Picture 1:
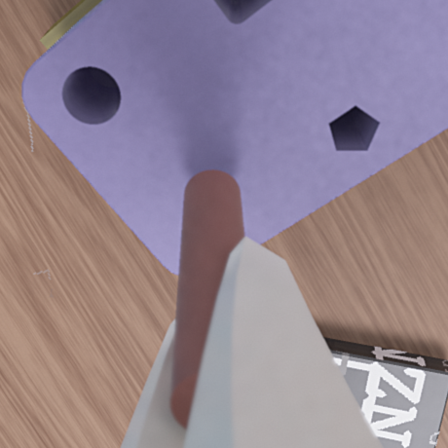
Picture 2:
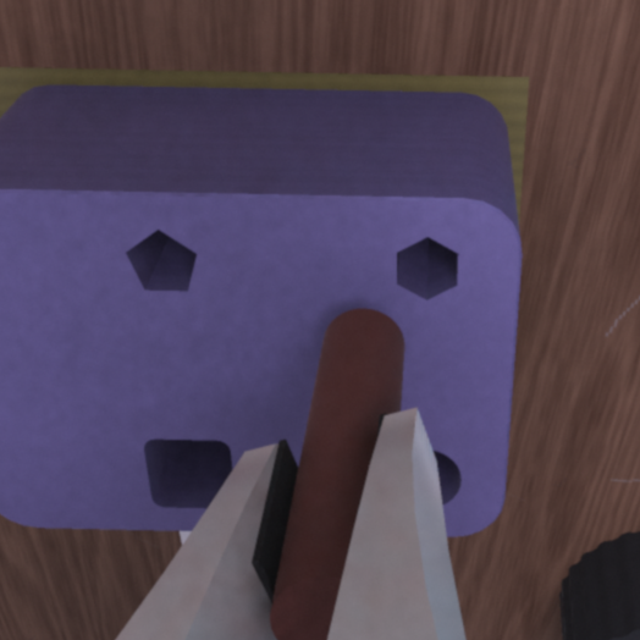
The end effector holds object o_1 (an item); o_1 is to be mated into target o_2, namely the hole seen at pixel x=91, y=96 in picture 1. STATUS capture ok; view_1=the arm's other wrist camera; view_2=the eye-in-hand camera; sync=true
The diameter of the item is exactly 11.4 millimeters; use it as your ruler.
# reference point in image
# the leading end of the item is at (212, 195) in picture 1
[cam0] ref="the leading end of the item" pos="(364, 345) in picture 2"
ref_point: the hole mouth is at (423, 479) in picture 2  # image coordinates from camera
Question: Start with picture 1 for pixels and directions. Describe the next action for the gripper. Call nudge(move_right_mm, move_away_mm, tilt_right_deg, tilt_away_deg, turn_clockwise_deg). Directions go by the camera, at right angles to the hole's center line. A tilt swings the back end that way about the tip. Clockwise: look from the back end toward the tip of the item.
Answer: nudge(-28.9, -10.0, -2, -2, 0)
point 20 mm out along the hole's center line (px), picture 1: (70, 128)
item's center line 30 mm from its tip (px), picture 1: (213, 280)
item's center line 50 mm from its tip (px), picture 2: (334, 572)
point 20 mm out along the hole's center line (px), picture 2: (421, 563)
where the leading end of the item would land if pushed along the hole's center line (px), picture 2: (367, 318)
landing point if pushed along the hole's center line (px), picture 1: (213, 180)

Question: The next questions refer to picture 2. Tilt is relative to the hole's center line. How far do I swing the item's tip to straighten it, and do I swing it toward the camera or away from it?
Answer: 3°, toward the camera

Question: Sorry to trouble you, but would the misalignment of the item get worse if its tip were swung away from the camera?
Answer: Yes

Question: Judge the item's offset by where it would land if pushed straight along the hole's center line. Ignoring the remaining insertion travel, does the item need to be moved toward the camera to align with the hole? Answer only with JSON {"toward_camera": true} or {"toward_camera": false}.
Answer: {"toward_camera": false}
